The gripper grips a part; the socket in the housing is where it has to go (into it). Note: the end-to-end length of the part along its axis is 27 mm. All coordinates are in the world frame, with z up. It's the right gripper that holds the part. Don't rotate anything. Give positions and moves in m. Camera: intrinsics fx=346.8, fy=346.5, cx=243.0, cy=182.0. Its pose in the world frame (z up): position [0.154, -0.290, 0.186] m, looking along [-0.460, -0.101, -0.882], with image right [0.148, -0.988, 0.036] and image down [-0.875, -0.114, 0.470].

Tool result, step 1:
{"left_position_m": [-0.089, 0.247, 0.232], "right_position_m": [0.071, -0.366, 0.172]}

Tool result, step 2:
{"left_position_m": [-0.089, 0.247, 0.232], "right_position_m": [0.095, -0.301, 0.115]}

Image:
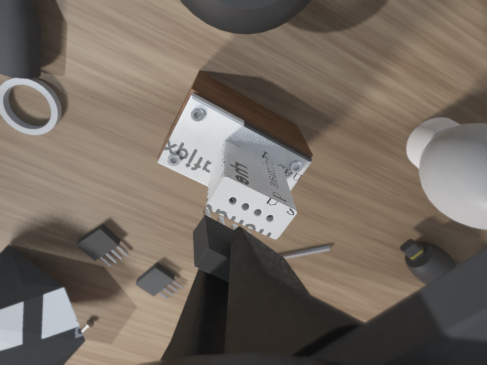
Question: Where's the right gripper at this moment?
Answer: [0.095, -0.301, 0.115]
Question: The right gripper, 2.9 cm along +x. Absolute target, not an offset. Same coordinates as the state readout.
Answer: [0.124, -0.301, 0.115]
